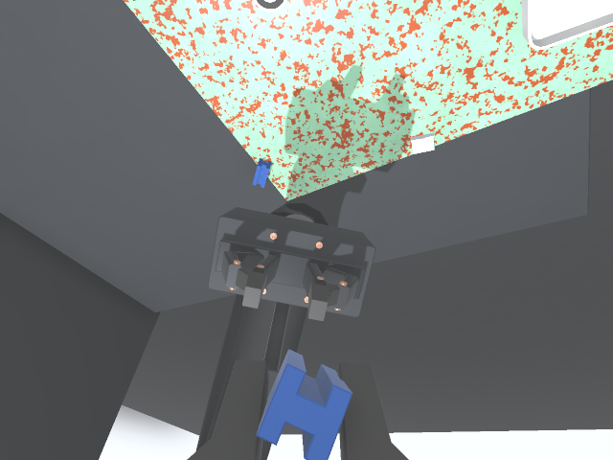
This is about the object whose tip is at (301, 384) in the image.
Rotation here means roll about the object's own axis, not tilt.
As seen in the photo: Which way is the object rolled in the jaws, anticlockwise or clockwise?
Clockwise
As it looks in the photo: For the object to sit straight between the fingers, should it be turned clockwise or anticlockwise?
Anticlockwise
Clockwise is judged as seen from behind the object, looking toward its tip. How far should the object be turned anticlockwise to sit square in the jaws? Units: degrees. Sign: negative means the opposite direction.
22
